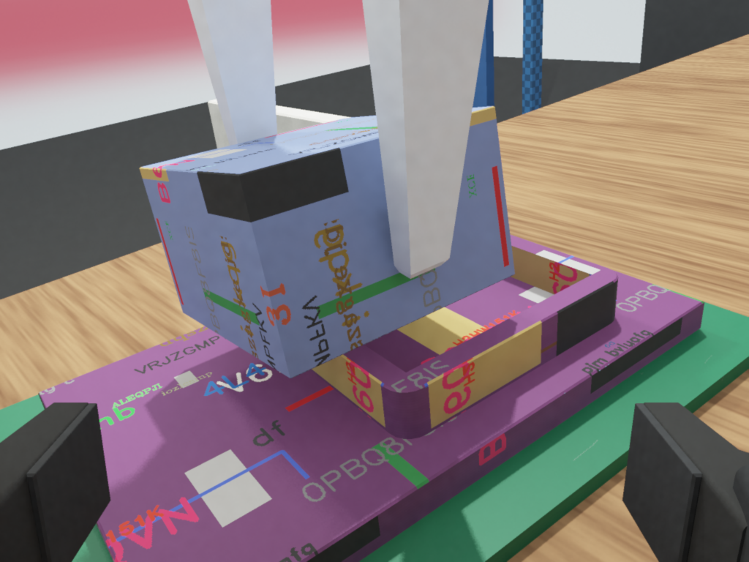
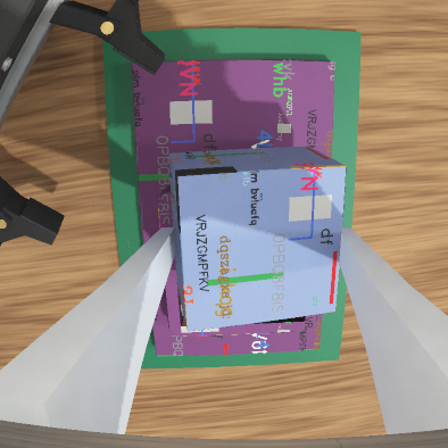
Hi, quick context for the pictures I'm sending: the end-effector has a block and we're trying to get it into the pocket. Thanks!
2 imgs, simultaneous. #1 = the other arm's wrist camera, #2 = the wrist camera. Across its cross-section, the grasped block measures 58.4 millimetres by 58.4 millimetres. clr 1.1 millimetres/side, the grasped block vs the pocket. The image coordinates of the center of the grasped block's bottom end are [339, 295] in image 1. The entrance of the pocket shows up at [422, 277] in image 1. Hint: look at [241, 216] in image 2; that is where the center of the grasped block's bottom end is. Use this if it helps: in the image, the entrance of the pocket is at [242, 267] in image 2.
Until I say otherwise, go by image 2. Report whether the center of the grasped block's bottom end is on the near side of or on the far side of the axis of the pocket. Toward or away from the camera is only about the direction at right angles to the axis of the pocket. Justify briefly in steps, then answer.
Image 2: leading end at [241, 216], pocket at [242, 267]
Image 1: leading end at [339, 295], pocket at [422, 277]
Let g be the gap along the axis, d the offset away from image 2's camera, and s the offset to the right in image 2
s ≈ 3.0 mm
In image 2 it looks -21.3 mm out along the axis: 0.43 g + 0.9 d - 0.01 s = -21.3
In image 1 it looks -2.9 mm out along the axis: 0.89 g + 0.32 d + 0.31 s = -2.9
Solving: g = 5.1 mm, d = -26.1 mm
Answer: near side
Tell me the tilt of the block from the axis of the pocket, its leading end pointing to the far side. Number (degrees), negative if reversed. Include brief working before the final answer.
Leading end at [241, 216]
30 mm back along its center line: [259, 243]
If it were straight, that would be at [246, 243]
The difference has a component of 2.4 px to the far side
At about 2.54 px/mm, that's 2.4 / 2.54 = 0.9 mm
Its rear end leans asin(0.9 / 30) = 2° that way, so its leading end points to the near side
Answer: -2
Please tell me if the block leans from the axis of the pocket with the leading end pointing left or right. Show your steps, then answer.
Leading end at [241, 216]
30 mm back along its center line: [259, 243]
If it were straight, that would be at [246, 243]
The difference has a component of 13.2 px right
At about 2.75 px/mm, that's 13.2 / 2.75 = 4.8 mm
Its rear end leans asin(4.8 / 30) = 9° that way, so its leading end points left
Answer: left
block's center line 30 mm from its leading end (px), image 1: [312, 171]
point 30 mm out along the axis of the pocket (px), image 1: [415, 167]
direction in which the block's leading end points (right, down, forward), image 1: [0.18, 0.93, 0.32]
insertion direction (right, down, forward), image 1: [0.09, 0.89, 0.45]
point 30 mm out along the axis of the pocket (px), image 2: [247, 299]
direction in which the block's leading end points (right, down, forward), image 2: [-0.25, -0.37, 0.90]
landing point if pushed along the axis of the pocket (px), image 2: [241, 213]
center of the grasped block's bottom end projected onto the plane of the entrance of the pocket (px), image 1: [342, 314]
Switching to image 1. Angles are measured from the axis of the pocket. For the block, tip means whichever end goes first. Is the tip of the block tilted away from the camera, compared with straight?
No
